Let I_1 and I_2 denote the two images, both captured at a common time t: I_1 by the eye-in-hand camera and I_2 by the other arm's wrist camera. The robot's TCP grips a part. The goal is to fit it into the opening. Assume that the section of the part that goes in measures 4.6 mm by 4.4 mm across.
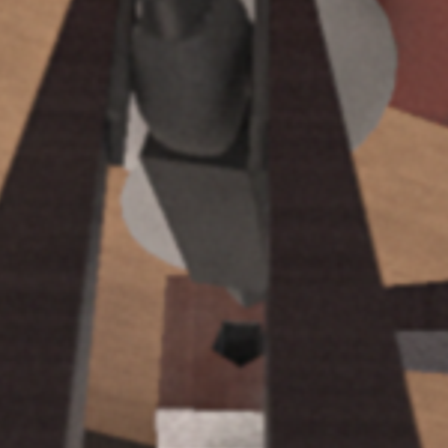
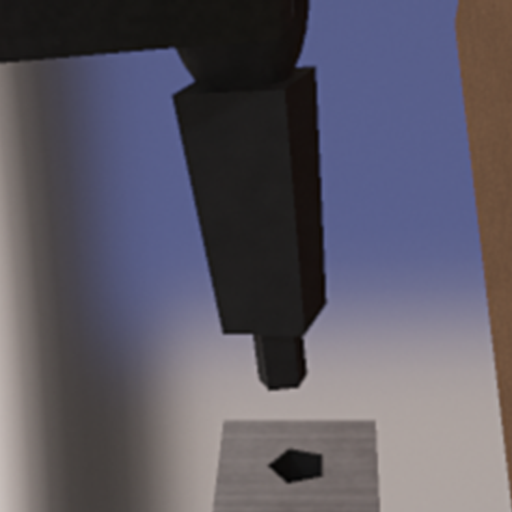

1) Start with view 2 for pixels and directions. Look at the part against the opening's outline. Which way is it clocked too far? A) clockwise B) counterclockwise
A
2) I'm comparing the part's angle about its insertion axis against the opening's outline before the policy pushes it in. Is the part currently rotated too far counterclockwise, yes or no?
No.
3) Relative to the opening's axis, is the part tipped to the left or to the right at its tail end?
Left
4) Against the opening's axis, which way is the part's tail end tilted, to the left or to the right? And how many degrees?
Left, 5°
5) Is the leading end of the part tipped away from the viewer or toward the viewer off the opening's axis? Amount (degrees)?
Toward, 9°
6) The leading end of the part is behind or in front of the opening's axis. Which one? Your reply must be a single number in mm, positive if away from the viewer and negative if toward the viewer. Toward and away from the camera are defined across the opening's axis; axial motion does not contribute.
-0.8
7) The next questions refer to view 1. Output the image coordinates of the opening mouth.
(240, 341)
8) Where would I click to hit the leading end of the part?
(251, 287)
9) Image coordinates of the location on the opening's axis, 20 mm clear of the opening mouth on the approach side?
(245, 212)
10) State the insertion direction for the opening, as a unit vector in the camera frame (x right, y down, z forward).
[-0.03, 0.72, 0.69]
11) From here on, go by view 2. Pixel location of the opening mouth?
(298, 465)
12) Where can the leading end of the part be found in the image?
(283, 381)
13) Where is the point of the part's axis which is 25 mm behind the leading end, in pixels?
(248, 98)
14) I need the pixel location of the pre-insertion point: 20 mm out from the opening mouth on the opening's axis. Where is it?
(293, 283)
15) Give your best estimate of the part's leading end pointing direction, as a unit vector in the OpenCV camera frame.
[0.09, 0.84, 0.53]
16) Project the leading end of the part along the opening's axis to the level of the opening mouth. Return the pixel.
(286, 470)
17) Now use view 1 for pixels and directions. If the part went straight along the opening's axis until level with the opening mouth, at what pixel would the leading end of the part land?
(248, 351)
